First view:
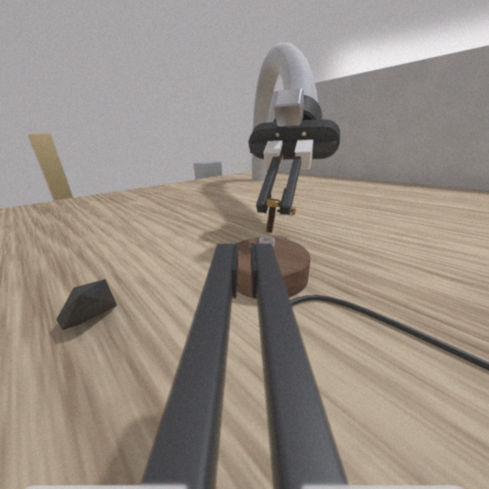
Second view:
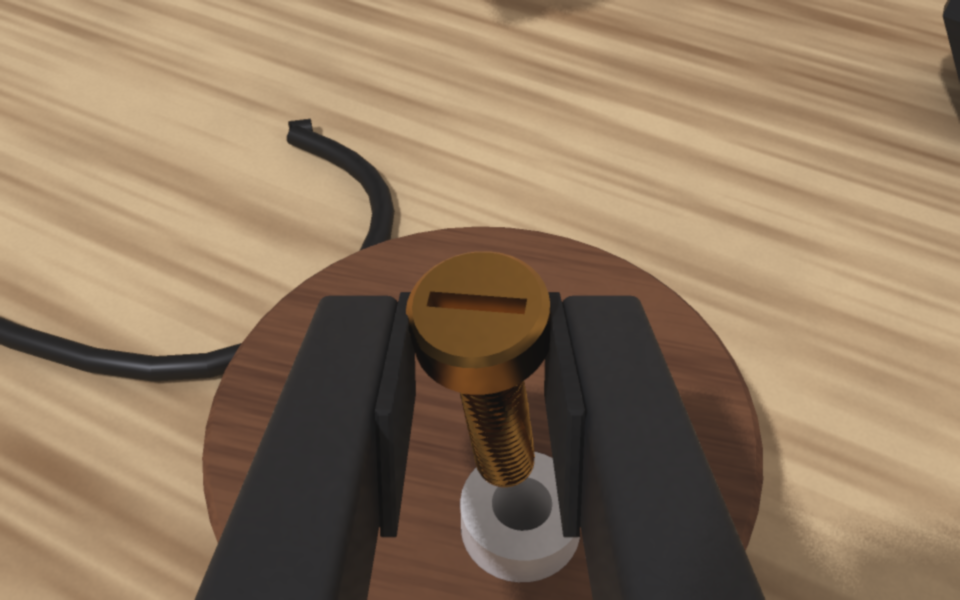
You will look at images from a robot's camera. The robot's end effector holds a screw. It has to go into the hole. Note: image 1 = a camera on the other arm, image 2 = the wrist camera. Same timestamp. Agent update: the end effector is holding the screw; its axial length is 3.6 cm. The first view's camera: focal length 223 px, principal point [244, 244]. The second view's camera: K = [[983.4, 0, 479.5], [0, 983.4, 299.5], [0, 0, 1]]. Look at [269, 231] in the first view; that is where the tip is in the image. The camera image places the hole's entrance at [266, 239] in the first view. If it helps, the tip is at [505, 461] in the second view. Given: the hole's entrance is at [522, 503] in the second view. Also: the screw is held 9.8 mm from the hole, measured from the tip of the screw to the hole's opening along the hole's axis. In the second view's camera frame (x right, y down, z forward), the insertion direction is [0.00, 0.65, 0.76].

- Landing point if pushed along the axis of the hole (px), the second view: [504, 498]
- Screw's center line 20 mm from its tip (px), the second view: [491, 381]

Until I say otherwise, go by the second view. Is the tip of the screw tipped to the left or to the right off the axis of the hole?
Right

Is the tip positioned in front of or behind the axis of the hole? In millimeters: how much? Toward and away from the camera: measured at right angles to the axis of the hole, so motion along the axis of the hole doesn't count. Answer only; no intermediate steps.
0.6 mm behind
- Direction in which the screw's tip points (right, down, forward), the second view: [0.11, 0.60, 0.80]

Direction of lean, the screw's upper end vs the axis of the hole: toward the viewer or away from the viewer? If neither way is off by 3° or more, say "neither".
Toward
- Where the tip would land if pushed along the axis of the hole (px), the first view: [268, 240]
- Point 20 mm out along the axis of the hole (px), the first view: [267, 222]
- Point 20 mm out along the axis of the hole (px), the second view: [527, 423]
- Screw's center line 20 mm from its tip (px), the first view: [271, 214]

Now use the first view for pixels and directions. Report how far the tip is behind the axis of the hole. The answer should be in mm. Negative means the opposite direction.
-1.3
